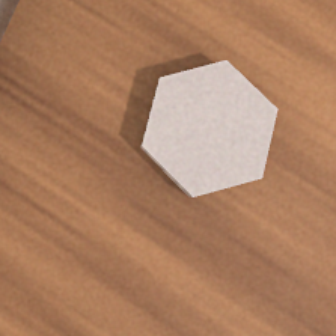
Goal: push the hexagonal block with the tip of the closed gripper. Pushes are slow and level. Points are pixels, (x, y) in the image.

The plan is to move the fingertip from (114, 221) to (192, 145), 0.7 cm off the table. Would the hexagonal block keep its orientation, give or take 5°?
Yes
